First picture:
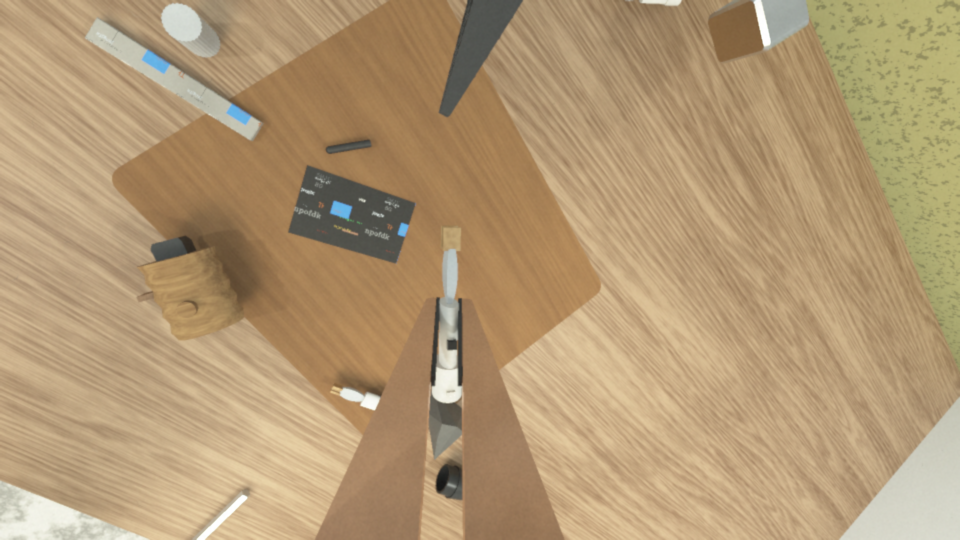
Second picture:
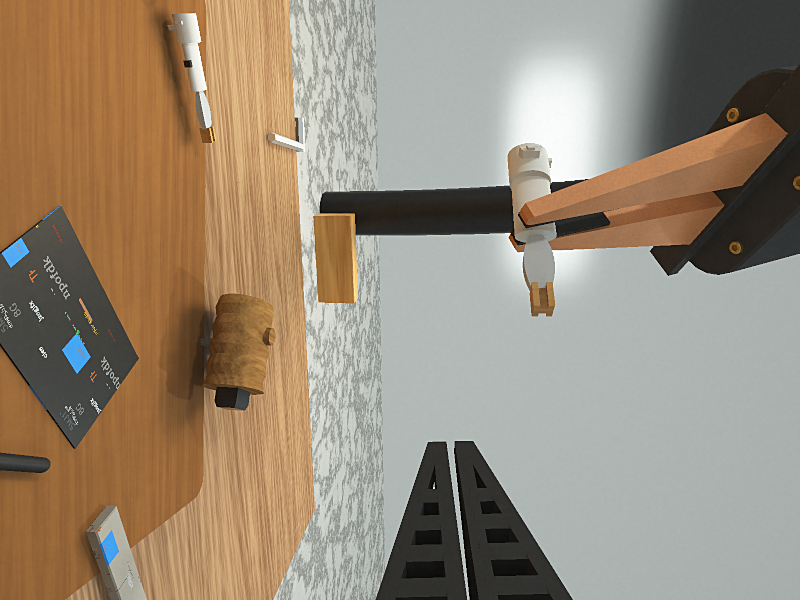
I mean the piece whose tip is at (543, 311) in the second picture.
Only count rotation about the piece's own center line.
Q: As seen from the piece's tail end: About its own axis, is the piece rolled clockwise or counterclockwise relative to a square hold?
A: clockwise

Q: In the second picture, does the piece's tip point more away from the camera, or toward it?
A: toward
